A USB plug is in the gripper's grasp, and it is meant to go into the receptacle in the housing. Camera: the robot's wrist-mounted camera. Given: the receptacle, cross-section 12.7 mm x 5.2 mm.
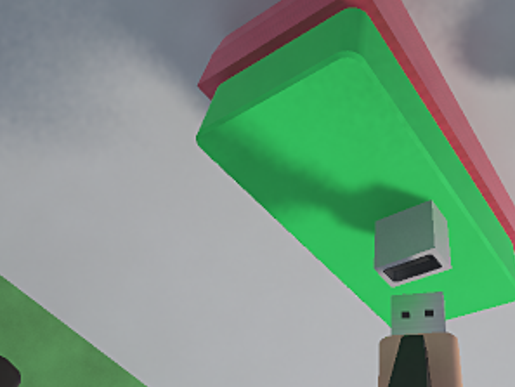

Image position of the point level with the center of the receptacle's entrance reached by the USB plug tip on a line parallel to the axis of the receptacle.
[416, 273]
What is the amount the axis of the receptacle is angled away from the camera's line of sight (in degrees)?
53
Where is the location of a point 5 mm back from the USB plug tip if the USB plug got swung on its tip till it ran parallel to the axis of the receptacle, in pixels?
[418, 316]
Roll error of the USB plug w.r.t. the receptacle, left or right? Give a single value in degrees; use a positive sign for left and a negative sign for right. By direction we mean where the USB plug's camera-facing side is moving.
-20
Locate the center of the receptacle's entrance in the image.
[412, 268]
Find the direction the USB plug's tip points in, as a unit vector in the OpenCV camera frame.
[0.05, -0.72, 0.70]
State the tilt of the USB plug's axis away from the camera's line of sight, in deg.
56
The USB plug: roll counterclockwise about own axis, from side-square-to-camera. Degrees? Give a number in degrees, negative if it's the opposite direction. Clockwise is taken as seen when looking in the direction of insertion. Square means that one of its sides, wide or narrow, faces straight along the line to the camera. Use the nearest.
6
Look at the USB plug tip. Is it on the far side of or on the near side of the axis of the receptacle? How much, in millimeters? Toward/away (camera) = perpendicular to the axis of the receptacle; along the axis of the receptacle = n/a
1.8 mm to the far side
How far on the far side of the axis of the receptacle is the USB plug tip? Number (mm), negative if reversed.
1.8
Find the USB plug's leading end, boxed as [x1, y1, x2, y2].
[390, 290, 444, 305]
